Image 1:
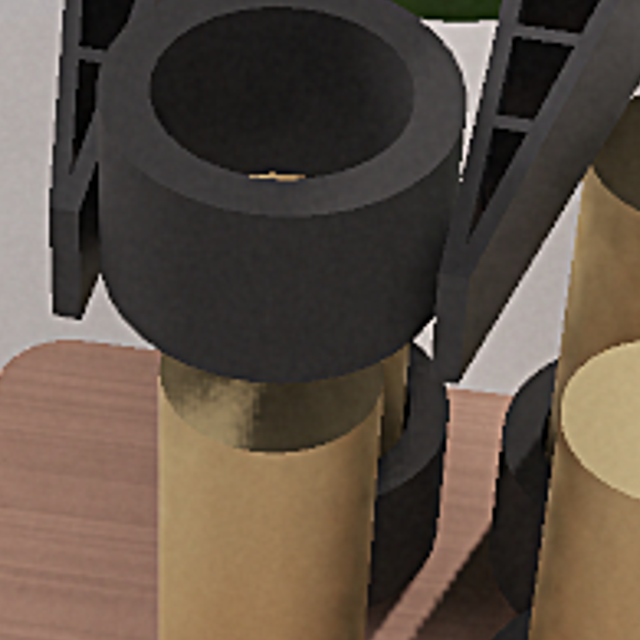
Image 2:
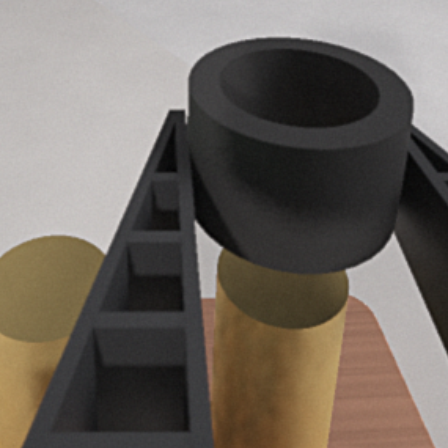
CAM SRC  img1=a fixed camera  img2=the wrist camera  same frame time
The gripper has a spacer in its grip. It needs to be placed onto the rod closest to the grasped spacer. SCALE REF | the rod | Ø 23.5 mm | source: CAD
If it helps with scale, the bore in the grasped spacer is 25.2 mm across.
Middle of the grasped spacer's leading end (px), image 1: (275,258)
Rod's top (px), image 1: (272,369)
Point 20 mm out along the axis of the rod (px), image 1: (277,228)
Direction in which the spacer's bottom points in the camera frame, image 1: [-0.06, 0.73, 0.68]
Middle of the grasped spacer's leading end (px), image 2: (287,195)
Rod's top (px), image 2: (281,272)
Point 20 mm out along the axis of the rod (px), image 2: (290,181)
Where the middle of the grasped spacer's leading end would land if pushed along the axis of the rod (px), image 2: (280,269)
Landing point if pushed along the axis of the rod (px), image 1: (271,374)

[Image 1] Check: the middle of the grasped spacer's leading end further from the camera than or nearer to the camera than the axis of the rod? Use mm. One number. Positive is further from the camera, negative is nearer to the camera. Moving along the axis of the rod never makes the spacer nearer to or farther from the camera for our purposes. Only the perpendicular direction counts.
-1

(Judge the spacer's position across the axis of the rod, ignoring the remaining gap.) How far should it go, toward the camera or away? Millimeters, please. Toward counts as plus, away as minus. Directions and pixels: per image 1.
-1 mm

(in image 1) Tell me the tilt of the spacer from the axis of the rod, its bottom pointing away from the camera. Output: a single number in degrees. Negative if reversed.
+0.1
